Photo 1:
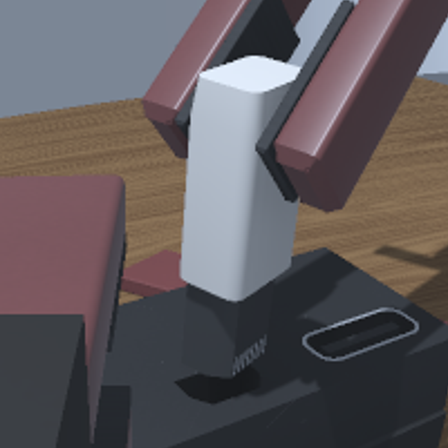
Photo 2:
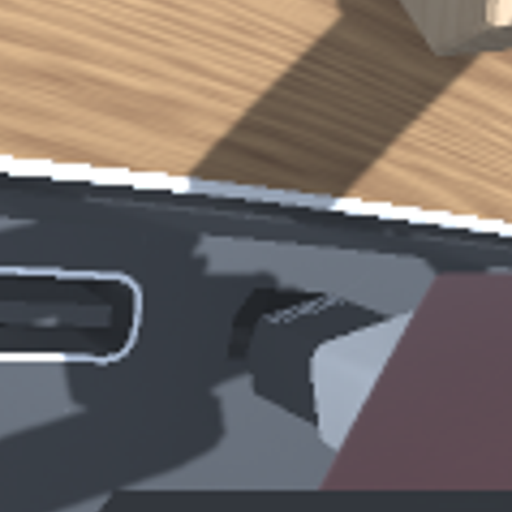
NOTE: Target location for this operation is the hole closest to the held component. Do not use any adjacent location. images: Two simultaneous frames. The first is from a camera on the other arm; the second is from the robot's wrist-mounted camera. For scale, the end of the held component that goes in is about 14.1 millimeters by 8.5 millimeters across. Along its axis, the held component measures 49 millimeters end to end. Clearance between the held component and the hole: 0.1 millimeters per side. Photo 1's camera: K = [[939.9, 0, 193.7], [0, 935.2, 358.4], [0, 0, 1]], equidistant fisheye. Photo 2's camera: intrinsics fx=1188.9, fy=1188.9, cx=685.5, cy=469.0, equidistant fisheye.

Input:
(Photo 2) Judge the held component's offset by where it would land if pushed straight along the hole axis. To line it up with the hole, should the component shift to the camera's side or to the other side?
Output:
the other side

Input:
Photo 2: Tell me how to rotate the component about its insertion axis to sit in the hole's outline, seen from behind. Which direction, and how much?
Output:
Clockwise, 19 degrees

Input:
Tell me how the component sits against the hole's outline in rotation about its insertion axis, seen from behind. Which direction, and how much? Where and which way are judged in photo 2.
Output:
Counterclockwise, 19 degrees
